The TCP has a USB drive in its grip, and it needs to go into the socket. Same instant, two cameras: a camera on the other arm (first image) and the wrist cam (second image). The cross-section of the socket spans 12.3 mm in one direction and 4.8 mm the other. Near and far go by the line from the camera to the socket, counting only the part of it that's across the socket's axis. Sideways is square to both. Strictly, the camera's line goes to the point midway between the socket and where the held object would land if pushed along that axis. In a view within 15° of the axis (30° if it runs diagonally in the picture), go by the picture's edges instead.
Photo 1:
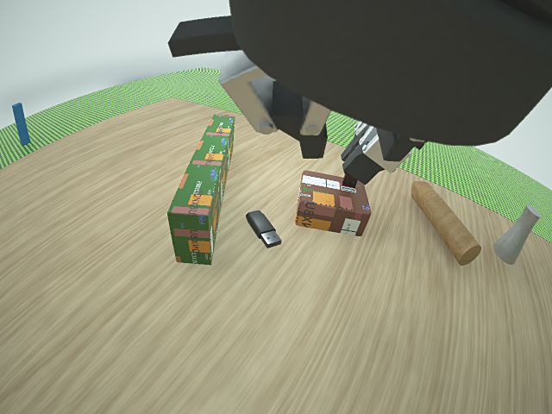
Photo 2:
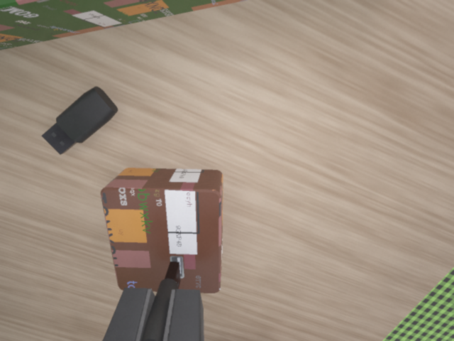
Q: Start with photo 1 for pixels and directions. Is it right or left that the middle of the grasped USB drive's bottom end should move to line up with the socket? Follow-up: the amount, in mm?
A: Right, 1.0 mm
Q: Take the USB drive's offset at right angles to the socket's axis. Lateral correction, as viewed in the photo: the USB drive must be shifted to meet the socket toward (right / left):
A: Right
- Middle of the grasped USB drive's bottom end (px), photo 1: (348, 185)
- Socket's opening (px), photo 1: (348, 189)
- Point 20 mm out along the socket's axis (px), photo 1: (354, 170)
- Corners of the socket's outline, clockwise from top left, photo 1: (341, 186), (354, 189), (355, 192), (342, 189)
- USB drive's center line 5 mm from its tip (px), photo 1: (350, 181)
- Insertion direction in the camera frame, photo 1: [-0.13, 0.79, 0.60]
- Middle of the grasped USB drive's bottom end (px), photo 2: (175, 271)
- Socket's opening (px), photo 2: (177, 267)
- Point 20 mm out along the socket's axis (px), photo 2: (167, 301)
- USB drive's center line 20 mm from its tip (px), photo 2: (165, 307)
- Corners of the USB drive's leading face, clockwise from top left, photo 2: (170, 261), (179, 261), (180, 280), (171, 280)
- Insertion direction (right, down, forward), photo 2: [0.02, -0.37, 0.93]
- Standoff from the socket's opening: 3.7 mm
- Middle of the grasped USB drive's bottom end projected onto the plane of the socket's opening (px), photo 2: (177, 265)
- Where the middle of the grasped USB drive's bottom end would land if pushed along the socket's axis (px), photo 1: (347, 189)
